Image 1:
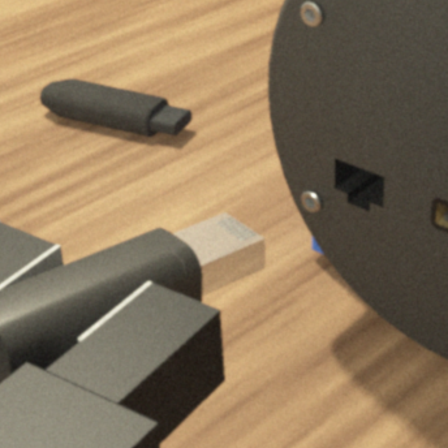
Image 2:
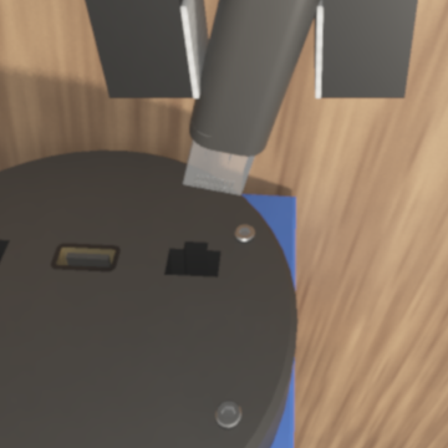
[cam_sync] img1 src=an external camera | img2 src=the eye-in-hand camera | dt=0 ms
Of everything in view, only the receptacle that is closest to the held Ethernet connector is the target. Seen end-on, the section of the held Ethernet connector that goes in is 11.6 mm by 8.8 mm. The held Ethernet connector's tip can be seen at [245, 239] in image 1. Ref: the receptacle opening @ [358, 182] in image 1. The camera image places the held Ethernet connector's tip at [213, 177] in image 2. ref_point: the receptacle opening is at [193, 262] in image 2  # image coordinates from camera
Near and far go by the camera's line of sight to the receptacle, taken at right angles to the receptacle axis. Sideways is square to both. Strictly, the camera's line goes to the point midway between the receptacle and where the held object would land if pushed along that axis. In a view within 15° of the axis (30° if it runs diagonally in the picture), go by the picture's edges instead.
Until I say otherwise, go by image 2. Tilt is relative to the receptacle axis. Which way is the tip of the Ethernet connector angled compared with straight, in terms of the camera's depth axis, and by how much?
Away from the camera, 4°
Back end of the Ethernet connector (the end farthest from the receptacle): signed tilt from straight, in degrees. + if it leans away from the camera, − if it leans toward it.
-4°
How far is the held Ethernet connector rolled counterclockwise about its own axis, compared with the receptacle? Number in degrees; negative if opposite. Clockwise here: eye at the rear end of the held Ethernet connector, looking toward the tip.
0
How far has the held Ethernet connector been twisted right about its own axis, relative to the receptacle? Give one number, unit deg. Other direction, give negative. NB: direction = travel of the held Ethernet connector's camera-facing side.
0
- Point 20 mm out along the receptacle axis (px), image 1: [298, 226]
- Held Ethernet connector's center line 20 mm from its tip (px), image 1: [156, 278]
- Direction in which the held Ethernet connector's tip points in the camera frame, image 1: [0.72, -0.34, 0.60]
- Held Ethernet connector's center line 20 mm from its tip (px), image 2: [234, 108]
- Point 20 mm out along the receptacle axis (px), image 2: [190, 206]
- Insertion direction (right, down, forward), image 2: [-0.08, 0.77, 0.63]
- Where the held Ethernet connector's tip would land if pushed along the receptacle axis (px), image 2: [214, 264]
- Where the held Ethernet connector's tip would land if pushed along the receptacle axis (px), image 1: [338, 174]
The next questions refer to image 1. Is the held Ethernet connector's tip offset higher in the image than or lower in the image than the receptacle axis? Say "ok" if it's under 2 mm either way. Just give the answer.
Higher
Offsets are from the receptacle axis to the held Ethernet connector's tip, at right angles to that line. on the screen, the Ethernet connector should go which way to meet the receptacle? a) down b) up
a
